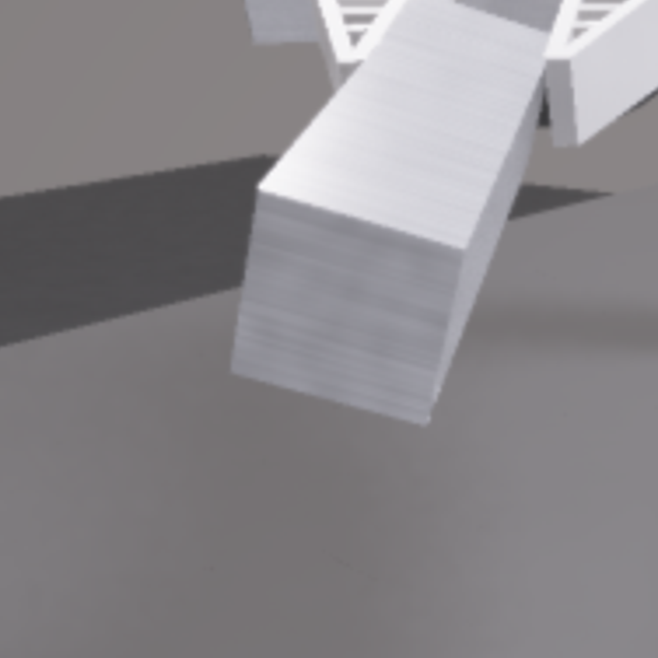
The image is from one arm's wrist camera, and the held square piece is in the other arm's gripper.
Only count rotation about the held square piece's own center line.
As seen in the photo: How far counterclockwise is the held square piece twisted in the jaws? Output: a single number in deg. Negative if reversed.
-19
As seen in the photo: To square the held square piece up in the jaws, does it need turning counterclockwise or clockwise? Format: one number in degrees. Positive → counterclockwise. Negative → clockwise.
19
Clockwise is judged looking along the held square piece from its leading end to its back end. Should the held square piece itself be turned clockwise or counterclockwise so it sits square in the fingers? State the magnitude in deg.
19° counterclockwise
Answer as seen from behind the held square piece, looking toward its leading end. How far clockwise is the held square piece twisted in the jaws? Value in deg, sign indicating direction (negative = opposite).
-19
